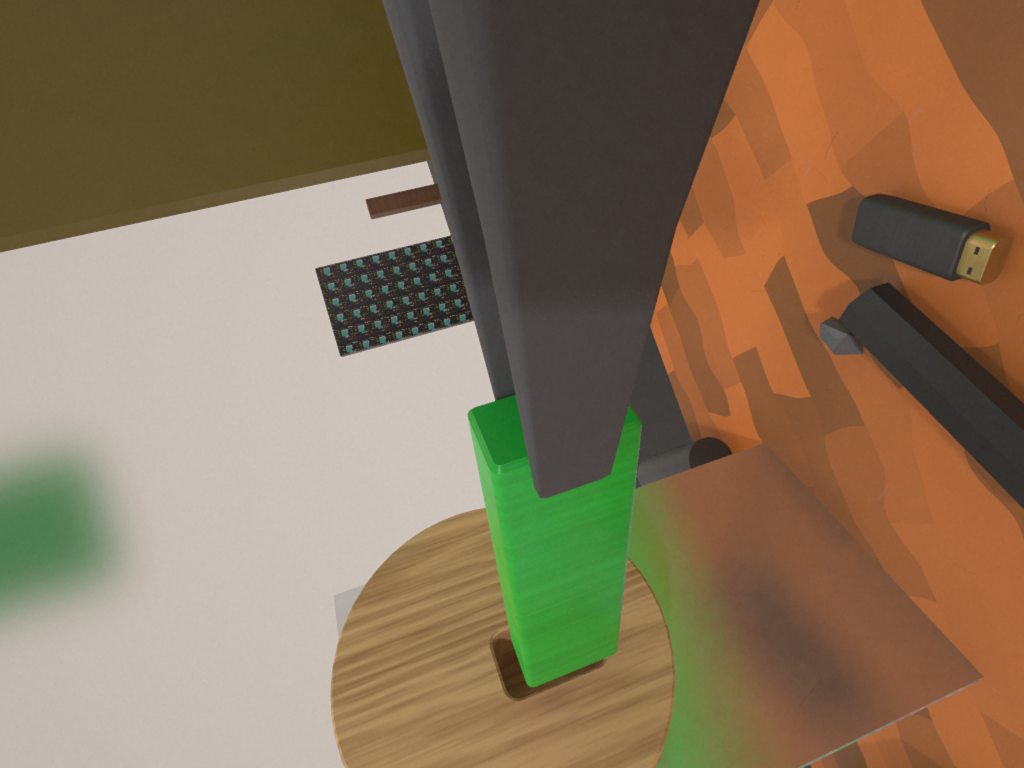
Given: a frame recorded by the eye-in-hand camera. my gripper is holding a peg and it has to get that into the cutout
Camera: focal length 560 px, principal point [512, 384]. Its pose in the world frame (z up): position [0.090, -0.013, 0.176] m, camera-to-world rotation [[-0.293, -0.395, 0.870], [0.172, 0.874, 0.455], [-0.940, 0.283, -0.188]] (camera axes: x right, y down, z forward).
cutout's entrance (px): [547, 647]
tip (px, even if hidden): [563, 643]
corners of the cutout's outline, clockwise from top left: [488, 635], [581, 599], [609, 660], [510, 702]
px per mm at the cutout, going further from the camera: 2.9
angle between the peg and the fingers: 0°
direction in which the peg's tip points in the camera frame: [0.08, 0.73, 0.68]
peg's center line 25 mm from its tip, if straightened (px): [561, 610]
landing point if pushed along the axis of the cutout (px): [564, 656]

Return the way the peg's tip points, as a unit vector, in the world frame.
[0.27, 0.96, 0.00]

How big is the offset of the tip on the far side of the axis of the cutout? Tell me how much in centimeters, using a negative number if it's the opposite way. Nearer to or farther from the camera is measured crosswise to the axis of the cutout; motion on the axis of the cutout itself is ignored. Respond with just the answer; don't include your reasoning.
-0.3

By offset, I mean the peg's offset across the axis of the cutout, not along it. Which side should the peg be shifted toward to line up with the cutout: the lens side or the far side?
the far side

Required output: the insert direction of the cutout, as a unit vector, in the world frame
[0.28, 0.96, 0.00]

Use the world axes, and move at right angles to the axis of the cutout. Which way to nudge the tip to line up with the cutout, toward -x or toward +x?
+x

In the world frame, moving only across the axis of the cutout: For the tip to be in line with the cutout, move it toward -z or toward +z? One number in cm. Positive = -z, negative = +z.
-0.4

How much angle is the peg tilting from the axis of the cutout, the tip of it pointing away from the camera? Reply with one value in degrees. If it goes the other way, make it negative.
0

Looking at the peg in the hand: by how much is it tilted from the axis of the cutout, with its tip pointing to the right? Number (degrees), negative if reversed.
0
